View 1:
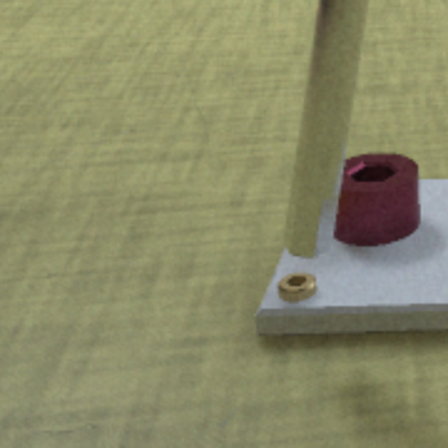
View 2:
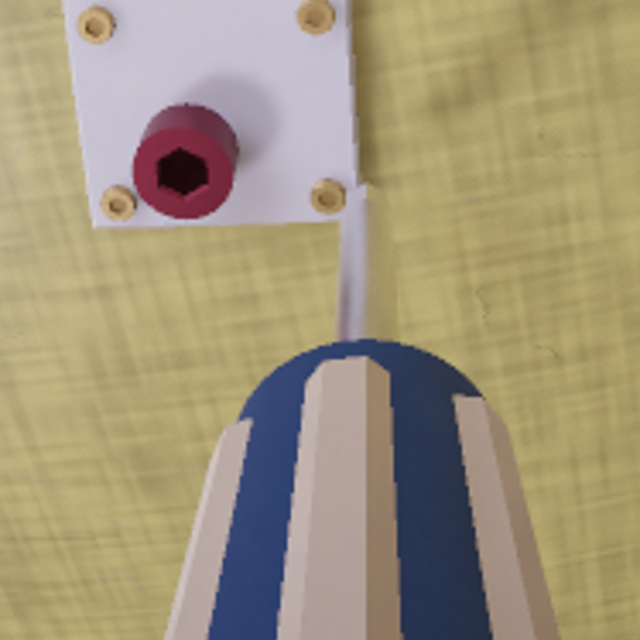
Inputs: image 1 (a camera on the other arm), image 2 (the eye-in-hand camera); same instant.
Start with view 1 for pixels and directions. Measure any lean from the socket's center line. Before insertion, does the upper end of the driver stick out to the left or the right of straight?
right
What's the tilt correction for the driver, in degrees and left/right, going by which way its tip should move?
11° right
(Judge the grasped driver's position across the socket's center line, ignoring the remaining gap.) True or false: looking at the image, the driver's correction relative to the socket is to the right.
True
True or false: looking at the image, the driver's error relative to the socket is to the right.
False
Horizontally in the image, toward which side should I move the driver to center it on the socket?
The right.
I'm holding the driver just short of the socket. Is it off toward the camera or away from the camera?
It's off toward the camera.
